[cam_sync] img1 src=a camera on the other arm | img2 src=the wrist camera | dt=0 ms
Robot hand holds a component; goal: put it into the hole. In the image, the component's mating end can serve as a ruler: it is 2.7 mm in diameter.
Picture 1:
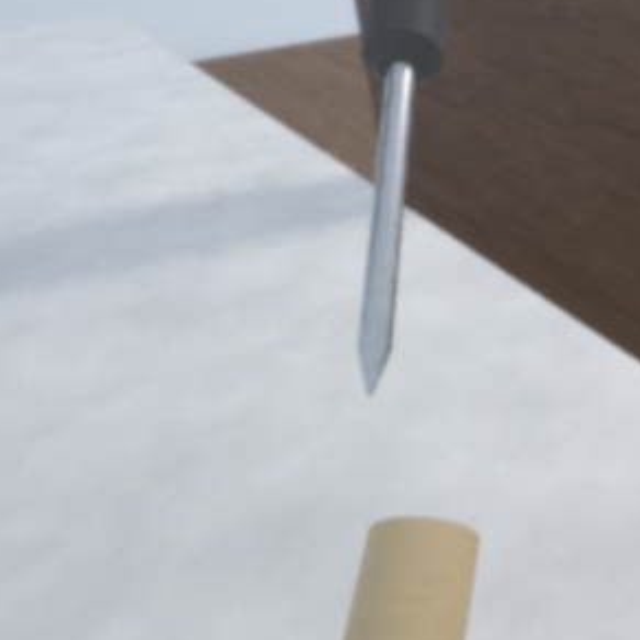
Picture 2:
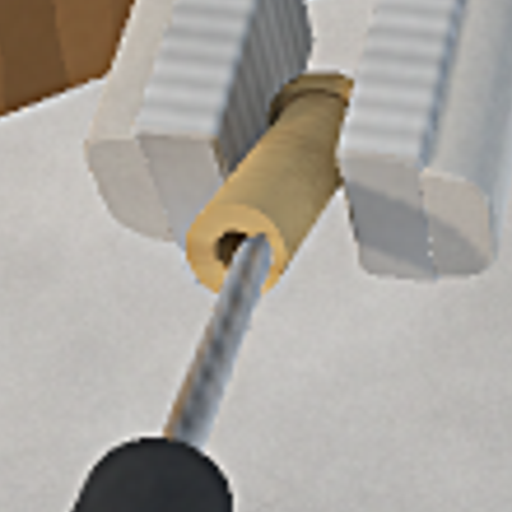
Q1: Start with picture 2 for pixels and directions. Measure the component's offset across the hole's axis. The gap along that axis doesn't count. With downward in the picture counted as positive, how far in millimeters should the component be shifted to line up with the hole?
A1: +5.4 mm

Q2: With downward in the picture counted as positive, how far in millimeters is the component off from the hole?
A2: -5.4 mm

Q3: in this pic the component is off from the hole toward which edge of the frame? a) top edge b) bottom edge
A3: a

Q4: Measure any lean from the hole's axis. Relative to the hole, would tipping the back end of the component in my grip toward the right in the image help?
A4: No

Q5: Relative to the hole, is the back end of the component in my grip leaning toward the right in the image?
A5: Yes

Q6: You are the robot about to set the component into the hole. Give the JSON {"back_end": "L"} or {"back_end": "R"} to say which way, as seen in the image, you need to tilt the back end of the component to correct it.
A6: {"back_end": "L"}

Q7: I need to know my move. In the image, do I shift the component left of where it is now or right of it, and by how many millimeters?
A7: Left of it, 5.0 mm

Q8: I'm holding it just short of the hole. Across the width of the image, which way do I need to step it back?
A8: To the left.

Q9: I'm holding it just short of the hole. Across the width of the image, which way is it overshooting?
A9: To the right.
